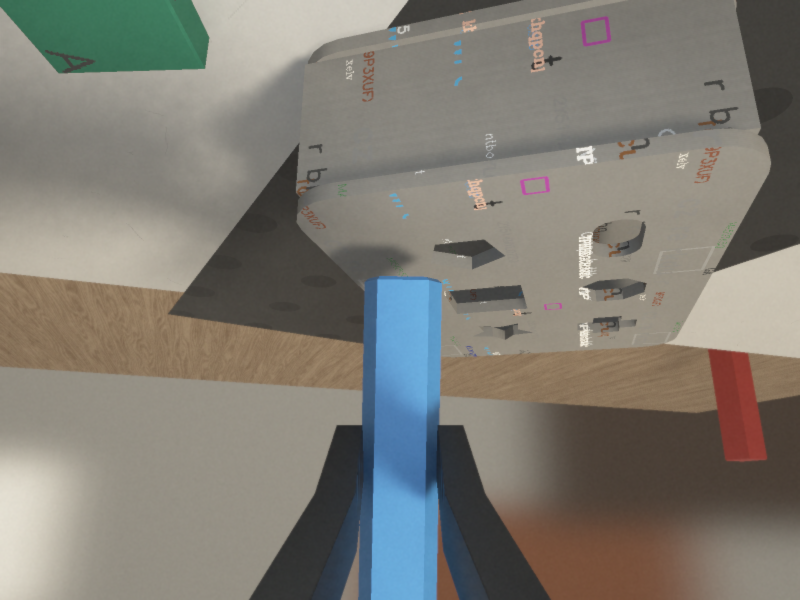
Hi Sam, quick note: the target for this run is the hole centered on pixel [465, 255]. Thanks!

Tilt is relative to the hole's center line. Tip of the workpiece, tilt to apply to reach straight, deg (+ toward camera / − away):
-17°

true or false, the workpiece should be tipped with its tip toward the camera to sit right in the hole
false

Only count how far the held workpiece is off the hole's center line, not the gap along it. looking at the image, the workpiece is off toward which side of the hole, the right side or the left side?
the left side

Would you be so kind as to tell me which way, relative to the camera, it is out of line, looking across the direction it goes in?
Toward the camera

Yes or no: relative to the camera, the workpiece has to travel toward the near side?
No

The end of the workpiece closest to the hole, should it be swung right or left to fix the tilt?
It should be swung left.
